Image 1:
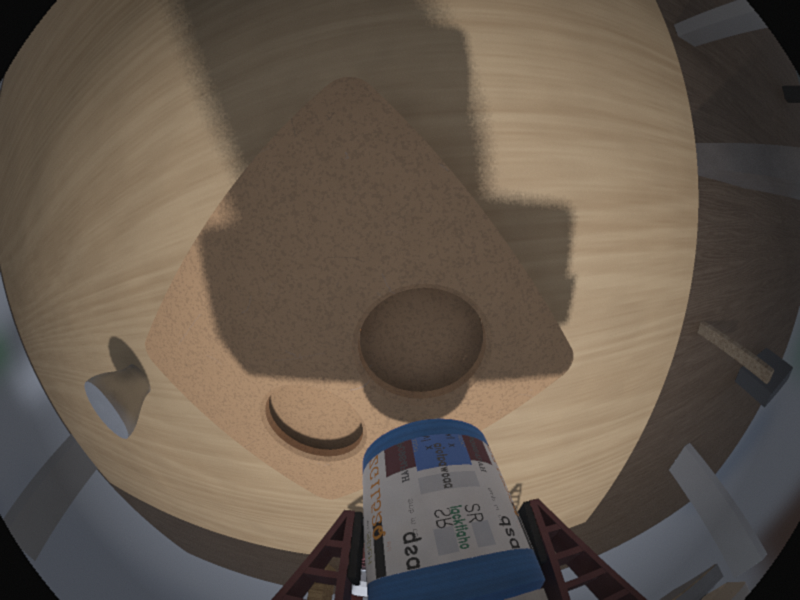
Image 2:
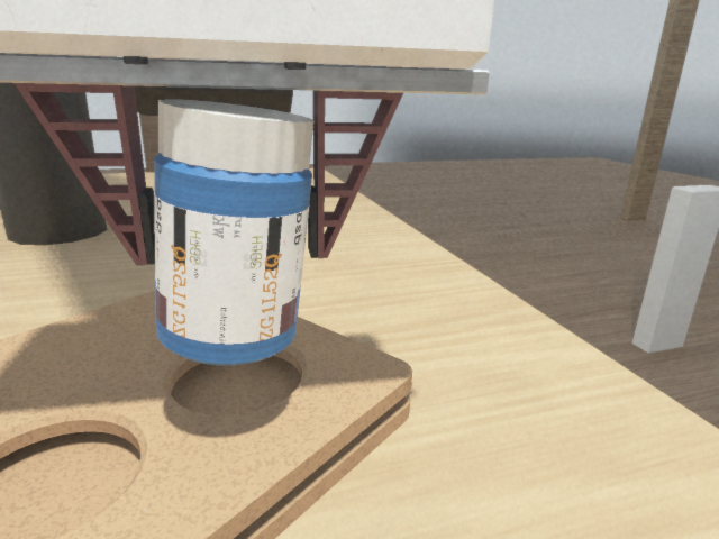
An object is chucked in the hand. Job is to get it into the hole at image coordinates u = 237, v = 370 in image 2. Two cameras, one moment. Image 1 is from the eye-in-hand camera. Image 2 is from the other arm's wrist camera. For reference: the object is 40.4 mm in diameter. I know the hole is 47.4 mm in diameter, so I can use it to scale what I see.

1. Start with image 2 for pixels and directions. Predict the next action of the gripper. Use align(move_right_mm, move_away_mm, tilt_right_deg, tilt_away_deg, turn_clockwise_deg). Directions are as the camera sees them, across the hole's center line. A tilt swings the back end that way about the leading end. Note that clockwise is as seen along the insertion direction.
align(2.0, 23.3, -6, 2, 0)
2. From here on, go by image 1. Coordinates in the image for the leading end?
(425, 456)
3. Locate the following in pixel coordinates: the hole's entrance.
(423, 352)
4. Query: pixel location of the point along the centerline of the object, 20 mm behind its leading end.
(436, 508)
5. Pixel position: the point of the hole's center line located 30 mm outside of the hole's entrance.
(429, 409)
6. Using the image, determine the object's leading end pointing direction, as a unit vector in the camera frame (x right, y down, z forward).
[-0.10, -0.37, 0.93]
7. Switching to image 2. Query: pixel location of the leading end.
(228, 332)
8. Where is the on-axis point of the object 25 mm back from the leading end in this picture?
(232, 255)
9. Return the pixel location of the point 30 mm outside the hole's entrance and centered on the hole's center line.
(231, 295)
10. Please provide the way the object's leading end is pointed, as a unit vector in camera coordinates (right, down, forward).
[-0.14, 0.93, 0.35]
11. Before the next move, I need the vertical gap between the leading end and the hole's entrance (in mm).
28
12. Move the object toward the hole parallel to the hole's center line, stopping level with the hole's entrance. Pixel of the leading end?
(234, 409)
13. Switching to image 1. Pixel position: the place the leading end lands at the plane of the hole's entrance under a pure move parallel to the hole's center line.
(421, 401)
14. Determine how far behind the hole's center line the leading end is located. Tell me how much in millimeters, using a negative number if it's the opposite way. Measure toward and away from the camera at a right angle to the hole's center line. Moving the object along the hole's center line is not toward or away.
23
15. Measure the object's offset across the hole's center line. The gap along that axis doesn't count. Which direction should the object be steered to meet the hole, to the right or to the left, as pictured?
It should be steered to the right.
